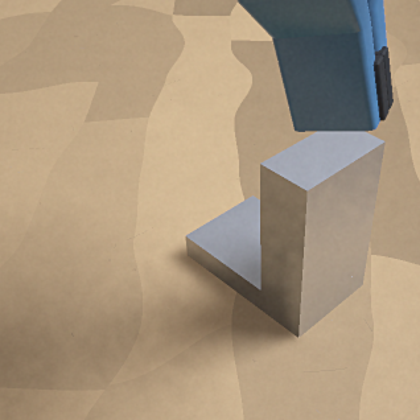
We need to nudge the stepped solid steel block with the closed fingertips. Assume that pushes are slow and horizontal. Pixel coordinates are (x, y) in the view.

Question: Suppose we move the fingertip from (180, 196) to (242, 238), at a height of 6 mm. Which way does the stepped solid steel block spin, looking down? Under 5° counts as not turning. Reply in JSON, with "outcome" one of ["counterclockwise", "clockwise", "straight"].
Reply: {"outcome": "straight"}
